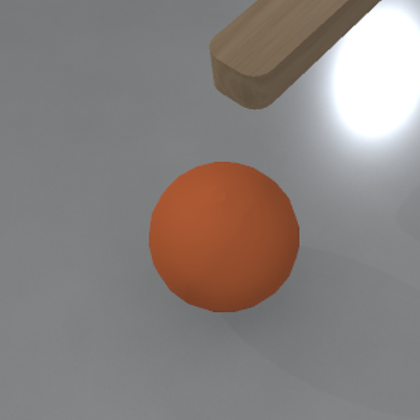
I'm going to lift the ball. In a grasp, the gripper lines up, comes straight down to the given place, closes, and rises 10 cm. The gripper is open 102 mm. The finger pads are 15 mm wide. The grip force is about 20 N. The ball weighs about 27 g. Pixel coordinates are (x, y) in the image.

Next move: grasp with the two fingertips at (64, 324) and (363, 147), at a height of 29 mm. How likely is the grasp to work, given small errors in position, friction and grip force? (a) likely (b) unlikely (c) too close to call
c
